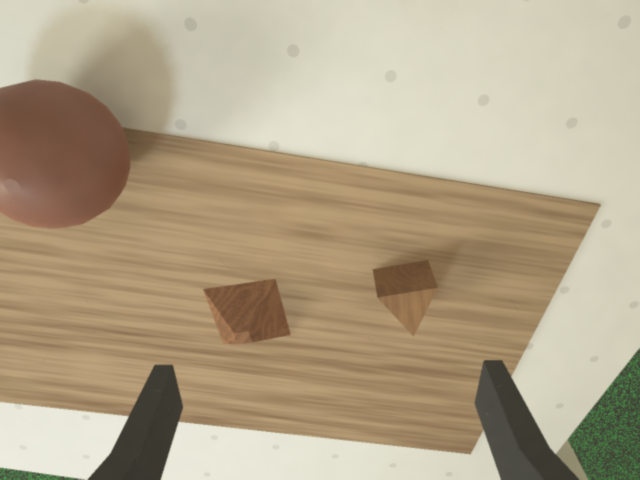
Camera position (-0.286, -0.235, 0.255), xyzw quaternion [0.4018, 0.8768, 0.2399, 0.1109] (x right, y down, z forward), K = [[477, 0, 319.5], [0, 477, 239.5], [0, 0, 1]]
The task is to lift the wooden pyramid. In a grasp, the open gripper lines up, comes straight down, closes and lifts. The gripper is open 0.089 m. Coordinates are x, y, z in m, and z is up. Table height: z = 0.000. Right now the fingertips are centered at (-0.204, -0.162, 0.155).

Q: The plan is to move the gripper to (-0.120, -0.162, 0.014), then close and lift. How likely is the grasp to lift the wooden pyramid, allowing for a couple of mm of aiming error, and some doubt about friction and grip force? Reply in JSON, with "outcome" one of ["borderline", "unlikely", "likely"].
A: {"outcome": "unlikely"}

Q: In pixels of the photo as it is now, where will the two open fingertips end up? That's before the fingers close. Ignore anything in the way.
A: (162, 283) and (306, 281)

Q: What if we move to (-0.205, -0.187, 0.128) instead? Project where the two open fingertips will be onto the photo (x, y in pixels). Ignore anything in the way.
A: (136, 286) and (408, 282)

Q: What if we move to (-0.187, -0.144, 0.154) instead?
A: (196, 437) and (470, 434)

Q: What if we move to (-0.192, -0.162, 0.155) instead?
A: (156, 409) and (445, 405)

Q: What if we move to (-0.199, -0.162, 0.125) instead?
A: (191, 329) and (441, 325)

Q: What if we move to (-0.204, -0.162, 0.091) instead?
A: (218, 266) and (434, 263)

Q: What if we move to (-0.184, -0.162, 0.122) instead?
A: (171, 347) and (409, 344)

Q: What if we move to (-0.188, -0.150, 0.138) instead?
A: (195, 389) and (450, 386)
